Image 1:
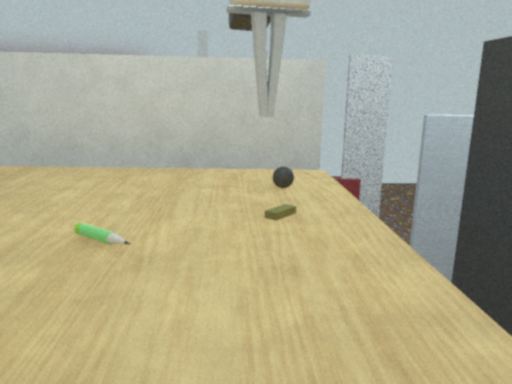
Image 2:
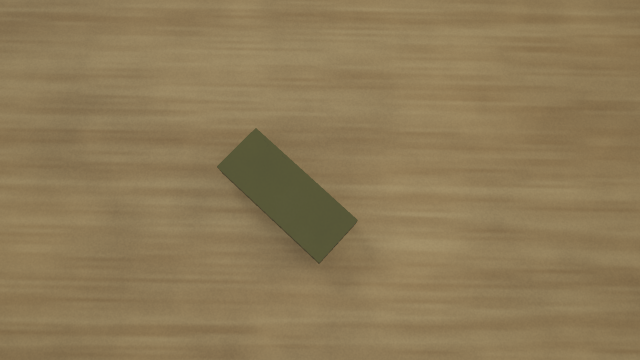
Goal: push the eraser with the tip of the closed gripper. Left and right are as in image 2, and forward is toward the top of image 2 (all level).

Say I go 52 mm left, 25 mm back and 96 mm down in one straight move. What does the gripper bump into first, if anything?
Nothing
